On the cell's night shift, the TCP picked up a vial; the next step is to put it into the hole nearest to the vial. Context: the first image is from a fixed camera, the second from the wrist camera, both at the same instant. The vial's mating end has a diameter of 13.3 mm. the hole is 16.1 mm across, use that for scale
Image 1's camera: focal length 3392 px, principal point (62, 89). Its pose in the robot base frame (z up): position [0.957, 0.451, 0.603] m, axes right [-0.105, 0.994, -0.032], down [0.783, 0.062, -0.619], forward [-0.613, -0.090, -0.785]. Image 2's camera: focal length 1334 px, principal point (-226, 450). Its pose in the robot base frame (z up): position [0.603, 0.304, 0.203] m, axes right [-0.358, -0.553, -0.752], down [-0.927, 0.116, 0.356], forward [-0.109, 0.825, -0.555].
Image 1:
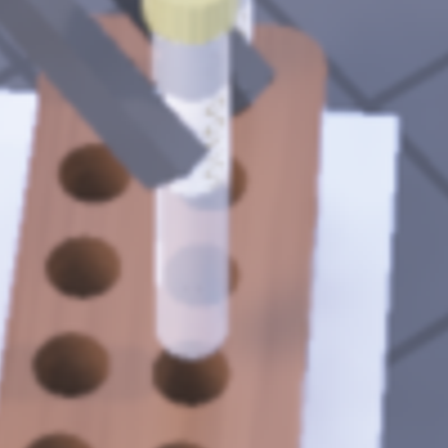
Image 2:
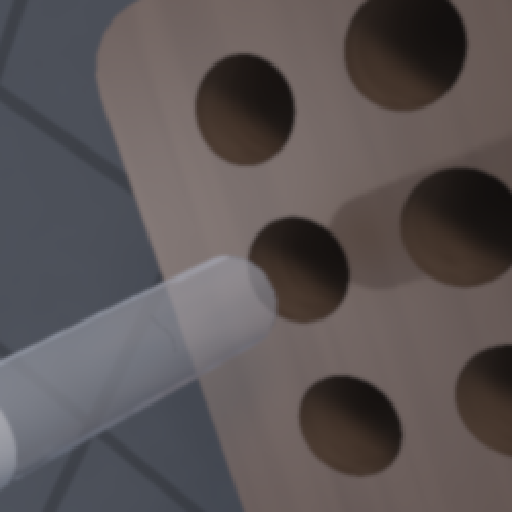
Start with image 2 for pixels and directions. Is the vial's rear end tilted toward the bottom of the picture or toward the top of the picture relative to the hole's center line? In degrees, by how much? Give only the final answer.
0 degrees

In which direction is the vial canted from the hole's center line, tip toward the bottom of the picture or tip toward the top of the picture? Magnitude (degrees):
0 degrees

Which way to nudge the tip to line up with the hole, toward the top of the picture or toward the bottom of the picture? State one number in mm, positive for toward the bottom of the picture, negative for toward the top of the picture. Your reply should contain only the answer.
+0.3
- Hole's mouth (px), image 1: (190, 373)
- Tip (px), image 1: (192, 332)
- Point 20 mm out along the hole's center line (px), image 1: (190, 317)
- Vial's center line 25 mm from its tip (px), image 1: (192, 259)
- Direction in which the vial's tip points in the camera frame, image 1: [0.03, 0.62, 0.78]
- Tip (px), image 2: (236, 300)
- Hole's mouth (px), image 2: (297, 270)
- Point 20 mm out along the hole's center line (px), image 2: (218, 311)
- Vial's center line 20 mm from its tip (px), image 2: (151, 345)
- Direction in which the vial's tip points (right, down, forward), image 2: [0.75, -0.36, 0.55]
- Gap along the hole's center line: 15.0 mm
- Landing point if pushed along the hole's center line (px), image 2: (294, 269)
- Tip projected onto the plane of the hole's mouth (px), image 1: (192, 374)
